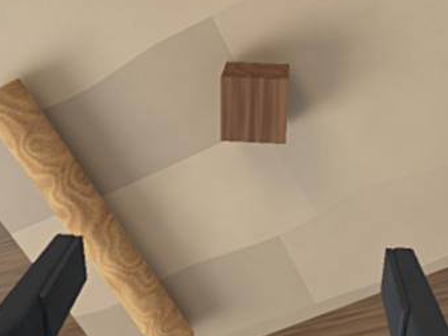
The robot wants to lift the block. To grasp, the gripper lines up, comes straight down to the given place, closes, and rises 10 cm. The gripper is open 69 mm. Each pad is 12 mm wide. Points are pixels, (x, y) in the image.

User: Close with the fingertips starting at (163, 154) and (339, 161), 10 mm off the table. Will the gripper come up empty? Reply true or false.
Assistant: true
